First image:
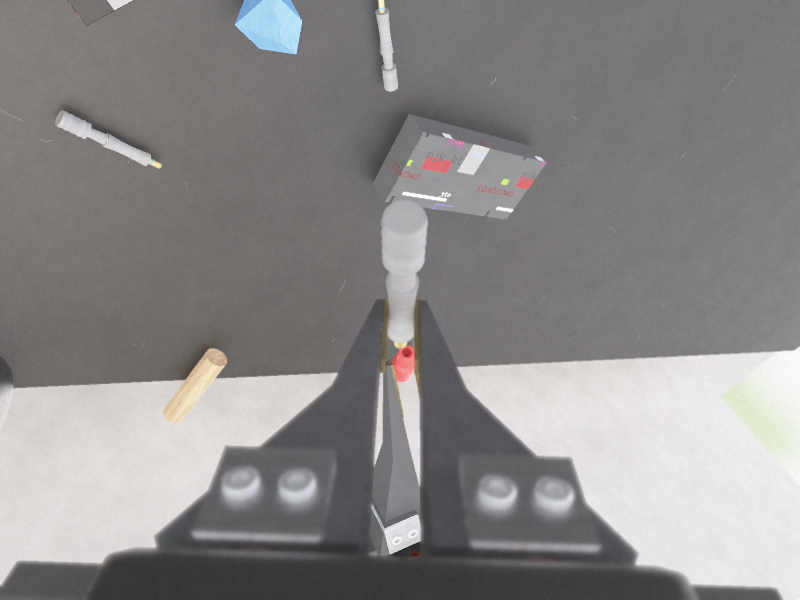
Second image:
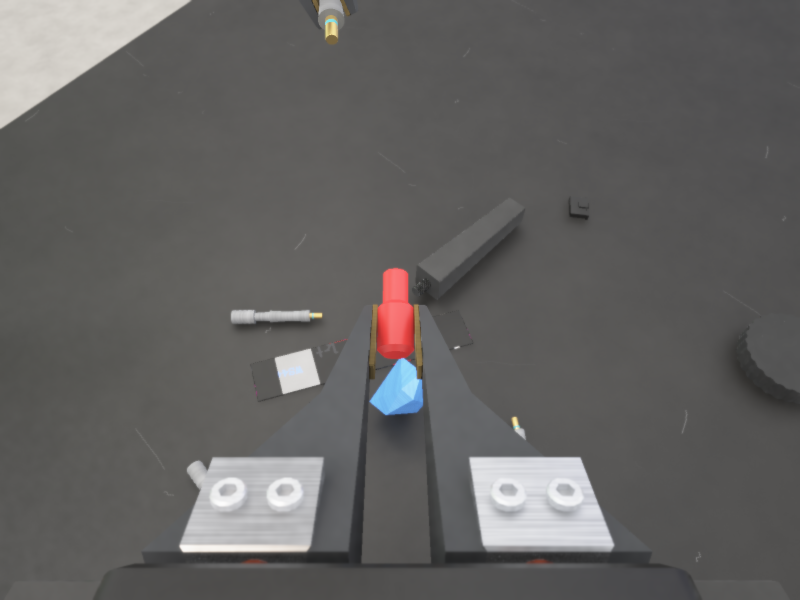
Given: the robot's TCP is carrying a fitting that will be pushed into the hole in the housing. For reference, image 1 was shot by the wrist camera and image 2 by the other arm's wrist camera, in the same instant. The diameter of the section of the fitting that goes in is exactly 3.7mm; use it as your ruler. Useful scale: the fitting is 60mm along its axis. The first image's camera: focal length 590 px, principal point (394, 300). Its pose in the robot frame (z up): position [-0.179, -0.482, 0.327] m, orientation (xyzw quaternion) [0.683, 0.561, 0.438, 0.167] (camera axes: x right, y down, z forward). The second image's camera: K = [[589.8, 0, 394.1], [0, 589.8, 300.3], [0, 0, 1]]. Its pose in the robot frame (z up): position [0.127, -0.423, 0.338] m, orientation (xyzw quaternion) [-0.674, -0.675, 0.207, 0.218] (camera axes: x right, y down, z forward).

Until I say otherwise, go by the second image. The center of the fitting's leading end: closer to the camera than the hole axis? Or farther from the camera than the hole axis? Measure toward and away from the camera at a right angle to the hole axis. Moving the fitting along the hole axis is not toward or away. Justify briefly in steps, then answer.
The second image: tip at (331, 39), hole at (395, 273)
The first image: tip at (400, 342), hole at (406, 352)
Let g be the gap along the axis, d the offset away from the second image's camera, and s the offset to the right in the second image
s ≈ -20.0 mm
In the second image it looks 69.0 mm out along the axis: 0.9 g - 0.43 d - 0.03 s = 69.0
In the first image it looks 2.1 mm out along the axis: 0.4 g + 0.68 d + 0.62 s = 2.1
Solving: g = 67.3 mm, d = -18.3 mm
Answer: Closer
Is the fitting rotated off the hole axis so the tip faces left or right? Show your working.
Tip at (331, 39)
10 mm back along its center line: (331, 16)
If it were straight, that would be at (333, 15)
The difference has a component of 2.2 px left
At about 3.32 px/mm, that's 2.2 / 3.32 = 0.7 mm
Its tail end leans asin(0.7 / 10) = 4° that way, so its tip points right
Answer: Right
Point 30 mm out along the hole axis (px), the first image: (416, 321)
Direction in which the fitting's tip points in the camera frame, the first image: [-0.01, 0.49, 0.87]
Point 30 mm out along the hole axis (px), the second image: (395, 183)
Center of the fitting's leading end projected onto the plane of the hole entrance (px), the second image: (320, 239)
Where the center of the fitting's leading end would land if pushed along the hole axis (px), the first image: (382, 410)
